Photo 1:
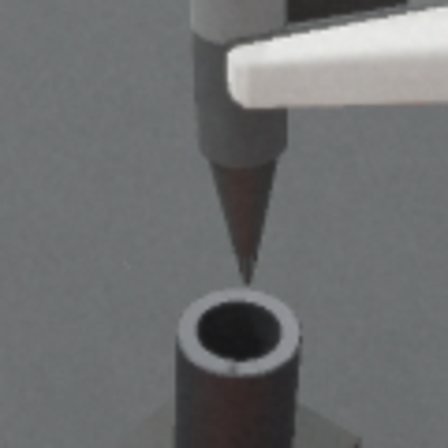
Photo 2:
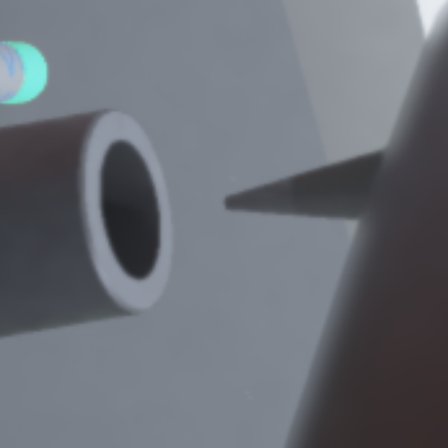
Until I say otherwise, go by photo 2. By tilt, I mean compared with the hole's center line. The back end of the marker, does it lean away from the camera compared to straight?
Yes
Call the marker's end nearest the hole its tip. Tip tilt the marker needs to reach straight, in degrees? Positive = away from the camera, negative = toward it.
+4°
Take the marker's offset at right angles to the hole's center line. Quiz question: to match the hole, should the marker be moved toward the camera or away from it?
Away from it
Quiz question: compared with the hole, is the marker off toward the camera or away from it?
Toward it
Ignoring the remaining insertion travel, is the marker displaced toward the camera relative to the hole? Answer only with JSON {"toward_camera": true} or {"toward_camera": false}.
{"toward_camera": true}
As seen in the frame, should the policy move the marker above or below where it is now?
Above
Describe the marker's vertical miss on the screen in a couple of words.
Too far down
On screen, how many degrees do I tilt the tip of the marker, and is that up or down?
4°, down
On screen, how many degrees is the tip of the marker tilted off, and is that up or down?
4°, up
